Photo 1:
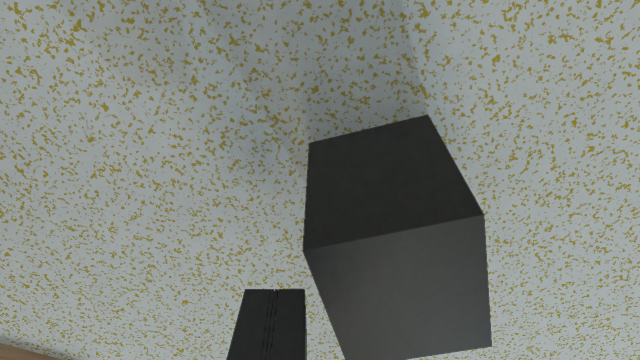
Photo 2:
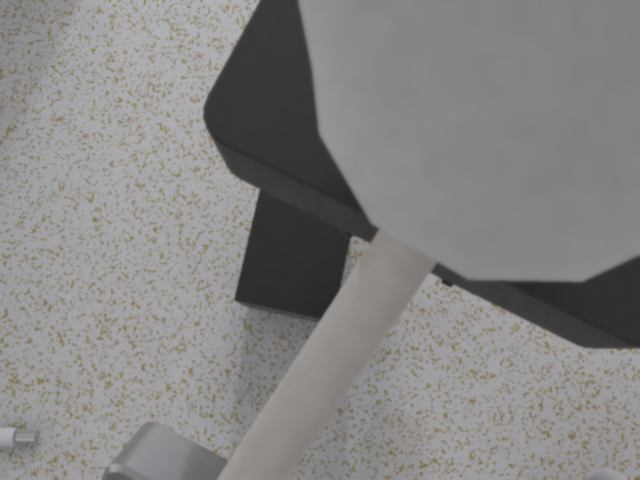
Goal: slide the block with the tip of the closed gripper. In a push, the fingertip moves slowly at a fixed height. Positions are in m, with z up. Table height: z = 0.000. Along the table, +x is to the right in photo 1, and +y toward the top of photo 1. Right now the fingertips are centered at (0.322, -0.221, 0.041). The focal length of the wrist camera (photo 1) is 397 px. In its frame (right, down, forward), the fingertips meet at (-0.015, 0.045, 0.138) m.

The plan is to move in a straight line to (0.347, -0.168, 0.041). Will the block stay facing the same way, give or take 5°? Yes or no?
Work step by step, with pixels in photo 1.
The push goes from (276, 310) to (355, 182).
In photo 1, it goes mostly up.
The center of mass is at (390, 233). Projected to the push's height, it's at (396, 257).
The push's line passes left of the center of mass.
Pushing up, left of the center of mass, turns it clockwise.
Answer: No
